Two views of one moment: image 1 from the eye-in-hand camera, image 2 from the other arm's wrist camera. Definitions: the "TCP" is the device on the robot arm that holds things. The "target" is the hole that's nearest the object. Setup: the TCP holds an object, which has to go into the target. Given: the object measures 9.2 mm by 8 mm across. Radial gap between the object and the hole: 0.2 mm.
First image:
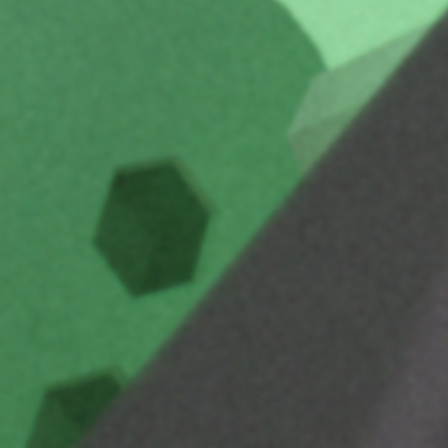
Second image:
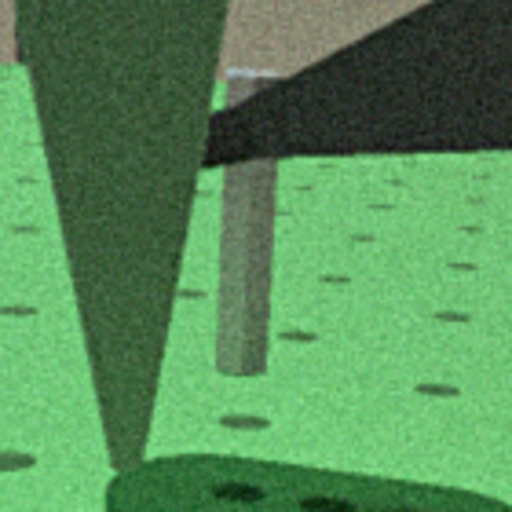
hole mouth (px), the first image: [157, 227]
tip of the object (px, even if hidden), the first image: [338, 143]
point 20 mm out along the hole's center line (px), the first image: [327, 151]
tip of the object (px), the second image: [240, 370]
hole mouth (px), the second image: [240, 490]
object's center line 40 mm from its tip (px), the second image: [253, 102]
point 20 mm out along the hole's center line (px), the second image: [245, 370]
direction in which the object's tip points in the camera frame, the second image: [-0.05, 0.92, 0.39]
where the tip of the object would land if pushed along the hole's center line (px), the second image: [235, 488]
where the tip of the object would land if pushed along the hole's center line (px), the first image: [173, 217]
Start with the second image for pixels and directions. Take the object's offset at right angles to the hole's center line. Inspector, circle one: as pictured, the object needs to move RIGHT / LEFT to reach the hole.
Right
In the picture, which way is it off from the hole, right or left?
left
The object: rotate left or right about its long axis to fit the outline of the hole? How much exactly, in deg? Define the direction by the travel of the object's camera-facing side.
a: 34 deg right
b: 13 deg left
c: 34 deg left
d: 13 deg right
d
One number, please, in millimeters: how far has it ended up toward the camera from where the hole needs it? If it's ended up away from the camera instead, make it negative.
-1.3 mm
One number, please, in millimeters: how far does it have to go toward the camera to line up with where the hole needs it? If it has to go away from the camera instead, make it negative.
+1.3 mm
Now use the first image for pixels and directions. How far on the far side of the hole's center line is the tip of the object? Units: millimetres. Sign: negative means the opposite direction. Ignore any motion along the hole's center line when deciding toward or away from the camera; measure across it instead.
1.5
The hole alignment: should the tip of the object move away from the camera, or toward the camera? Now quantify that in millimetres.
toward, 1.5 mm
